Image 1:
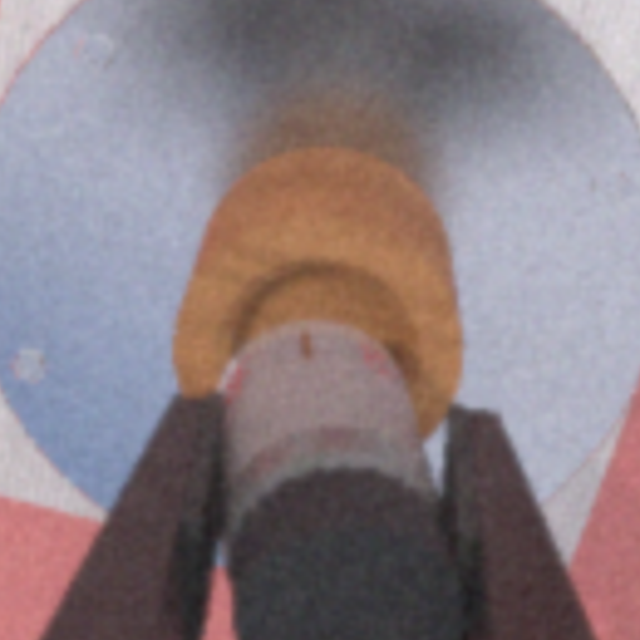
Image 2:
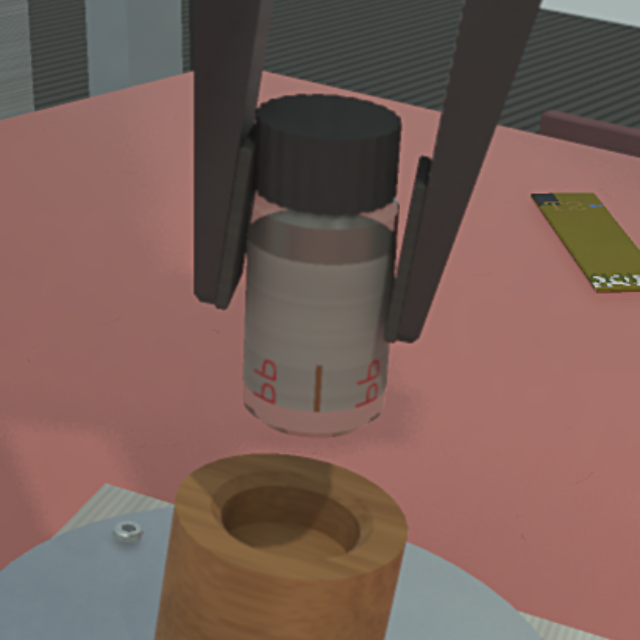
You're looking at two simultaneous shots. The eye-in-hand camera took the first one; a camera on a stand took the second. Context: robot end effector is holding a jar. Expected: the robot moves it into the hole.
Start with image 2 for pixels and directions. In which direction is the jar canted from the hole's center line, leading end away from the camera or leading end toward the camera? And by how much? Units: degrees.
0°
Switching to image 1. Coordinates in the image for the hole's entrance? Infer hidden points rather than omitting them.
[317, 355]
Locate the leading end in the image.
[310, 401]
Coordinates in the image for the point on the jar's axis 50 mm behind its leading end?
[349, 619]
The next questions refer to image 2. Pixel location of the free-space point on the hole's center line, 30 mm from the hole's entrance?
[321, 362]
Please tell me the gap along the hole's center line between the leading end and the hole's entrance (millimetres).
22.8 mm
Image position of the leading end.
[313, 409]
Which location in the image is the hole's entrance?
[293, 513]
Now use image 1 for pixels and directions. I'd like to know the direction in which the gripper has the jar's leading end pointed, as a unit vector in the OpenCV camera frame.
[-0.11, -0.38, 0.92]
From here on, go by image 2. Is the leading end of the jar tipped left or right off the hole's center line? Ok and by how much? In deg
right, 7°
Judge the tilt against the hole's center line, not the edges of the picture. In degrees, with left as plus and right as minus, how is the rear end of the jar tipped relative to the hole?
+7°
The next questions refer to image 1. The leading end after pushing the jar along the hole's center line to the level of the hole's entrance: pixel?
[316, 332]
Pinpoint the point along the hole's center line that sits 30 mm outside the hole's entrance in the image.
[309, 452]
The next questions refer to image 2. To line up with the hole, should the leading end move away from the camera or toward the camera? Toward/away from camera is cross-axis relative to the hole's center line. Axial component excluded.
away
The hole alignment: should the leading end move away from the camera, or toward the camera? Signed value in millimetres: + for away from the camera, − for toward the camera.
3.5
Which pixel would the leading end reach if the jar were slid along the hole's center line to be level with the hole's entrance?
[292, 523]
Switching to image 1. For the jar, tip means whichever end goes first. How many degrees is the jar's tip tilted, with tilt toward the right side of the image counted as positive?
-7°
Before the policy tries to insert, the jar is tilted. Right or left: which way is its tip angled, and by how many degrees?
Left, 7 degrees
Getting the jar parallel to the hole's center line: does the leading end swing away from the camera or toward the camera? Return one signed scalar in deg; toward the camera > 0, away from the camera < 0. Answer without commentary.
1
